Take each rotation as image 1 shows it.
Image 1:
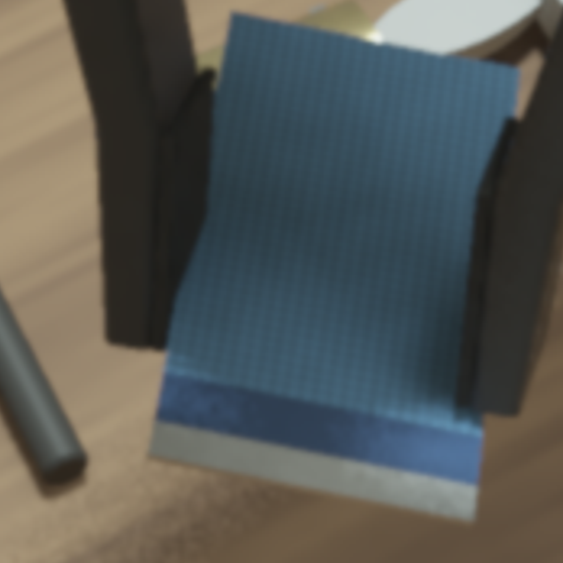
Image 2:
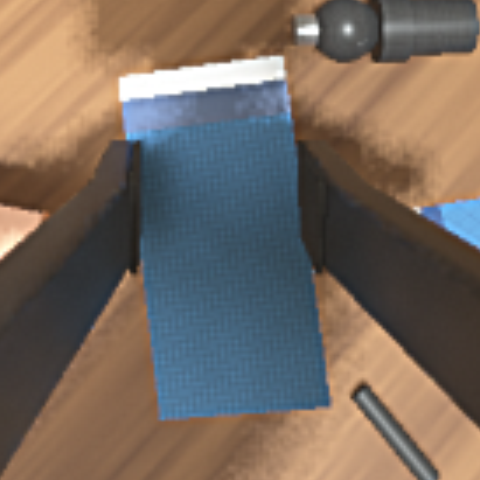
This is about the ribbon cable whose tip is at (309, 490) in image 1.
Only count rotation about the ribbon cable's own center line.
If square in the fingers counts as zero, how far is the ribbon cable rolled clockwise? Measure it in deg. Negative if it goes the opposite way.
10
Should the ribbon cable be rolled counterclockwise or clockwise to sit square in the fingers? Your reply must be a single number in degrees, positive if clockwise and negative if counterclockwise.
-10
